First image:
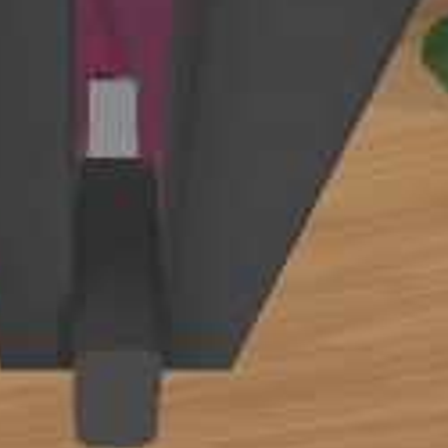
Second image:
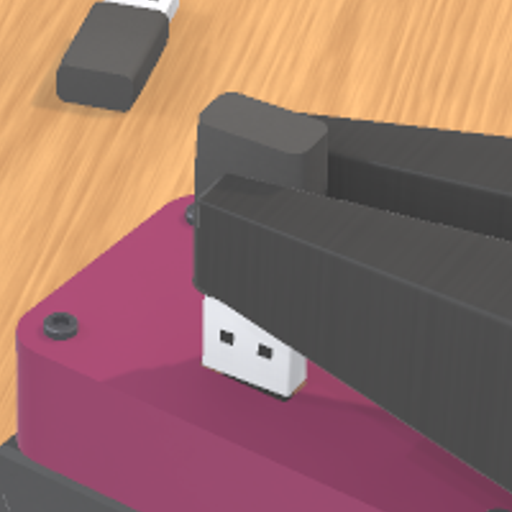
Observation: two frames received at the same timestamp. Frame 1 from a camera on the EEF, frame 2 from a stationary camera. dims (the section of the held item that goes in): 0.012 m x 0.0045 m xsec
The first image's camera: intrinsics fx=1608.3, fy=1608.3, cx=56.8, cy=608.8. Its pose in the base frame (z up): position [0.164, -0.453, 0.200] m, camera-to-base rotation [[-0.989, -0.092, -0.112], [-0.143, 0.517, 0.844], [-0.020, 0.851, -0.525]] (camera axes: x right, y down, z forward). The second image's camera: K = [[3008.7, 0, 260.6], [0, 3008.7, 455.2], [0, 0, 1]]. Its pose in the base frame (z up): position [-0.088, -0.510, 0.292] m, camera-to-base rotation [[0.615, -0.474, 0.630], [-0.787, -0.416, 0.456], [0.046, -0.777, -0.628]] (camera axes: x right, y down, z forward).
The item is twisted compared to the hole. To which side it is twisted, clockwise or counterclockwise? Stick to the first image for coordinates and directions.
Counterclockwise
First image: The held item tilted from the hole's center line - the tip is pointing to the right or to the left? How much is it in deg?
1 degree left
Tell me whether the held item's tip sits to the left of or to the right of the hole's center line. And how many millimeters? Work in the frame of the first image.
0.1 mm right
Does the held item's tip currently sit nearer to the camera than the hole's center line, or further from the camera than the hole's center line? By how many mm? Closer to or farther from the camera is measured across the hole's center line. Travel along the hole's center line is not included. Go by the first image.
0.1 mm nearer
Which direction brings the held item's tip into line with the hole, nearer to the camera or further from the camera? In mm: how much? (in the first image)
0.1 mm further
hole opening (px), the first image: (109, 124)
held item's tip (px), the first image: (110, 125)
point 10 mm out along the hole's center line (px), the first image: (109, 194)
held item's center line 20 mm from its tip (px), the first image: (114, 270)
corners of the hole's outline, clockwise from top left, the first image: (90, 73), (142, 76), (128, 172), (79, 169)
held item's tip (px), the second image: (253, 372)
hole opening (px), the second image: (253, 373)
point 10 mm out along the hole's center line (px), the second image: (257, 306)
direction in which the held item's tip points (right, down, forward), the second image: [-0.03, 0.77, 0.64]
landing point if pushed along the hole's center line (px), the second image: (253, 373)
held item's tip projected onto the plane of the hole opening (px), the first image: (110, 123)
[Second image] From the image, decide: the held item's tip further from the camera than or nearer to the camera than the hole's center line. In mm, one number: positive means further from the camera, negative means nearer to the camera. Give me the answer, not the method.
-0.1
